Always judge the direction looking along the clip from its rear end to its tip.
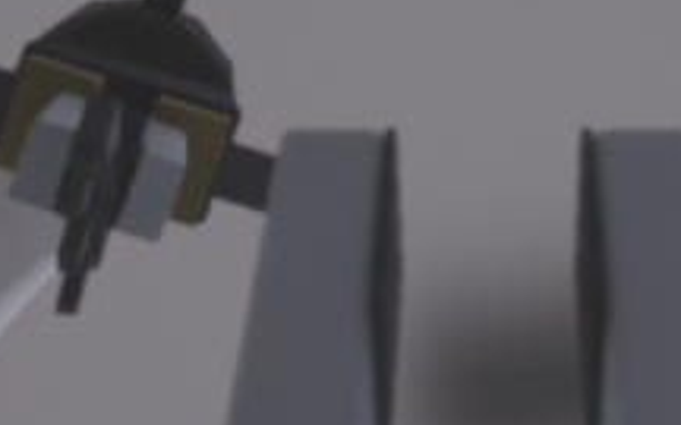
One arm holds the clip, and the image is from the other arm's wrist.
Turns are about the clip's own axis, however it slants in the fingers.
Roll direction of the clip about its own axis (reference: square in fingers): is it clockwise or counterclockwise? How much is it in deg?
14° clockwise
